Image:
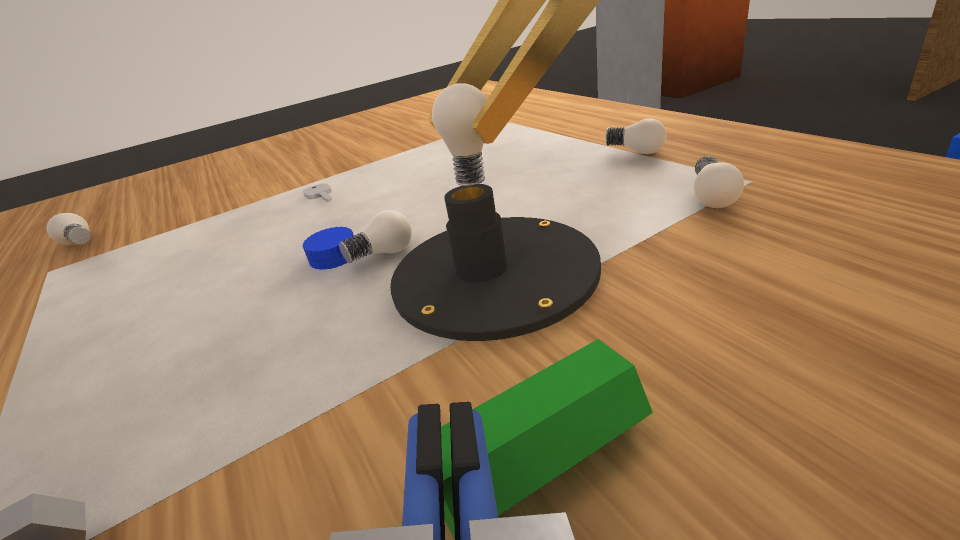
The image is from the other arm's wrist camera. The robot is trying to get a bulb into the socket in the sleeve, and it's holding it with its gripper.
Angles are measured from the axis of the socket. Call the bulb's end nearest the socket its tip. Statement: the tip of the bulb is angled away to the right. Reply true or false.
false
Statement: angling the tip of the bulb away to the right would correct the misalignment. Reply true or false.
true
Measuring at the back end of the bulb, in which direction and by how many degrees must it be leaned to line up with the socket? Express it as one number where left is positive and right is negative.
+2°
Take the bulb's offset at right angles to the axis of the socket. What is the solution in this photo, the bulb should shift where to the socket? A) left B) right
A
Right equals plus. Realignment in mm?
-2.0 mm
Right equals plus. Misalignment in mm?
2.0 mm
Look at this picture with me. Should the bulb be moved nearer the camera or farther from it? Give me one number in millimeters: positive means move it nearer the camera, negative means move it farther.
-3.5 mm
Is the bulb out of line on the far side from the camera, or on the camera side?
On the camera side, 3.5 mm.
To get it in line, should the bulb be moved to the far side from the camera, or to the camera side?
To the far side from the camera, 3.5 mm.
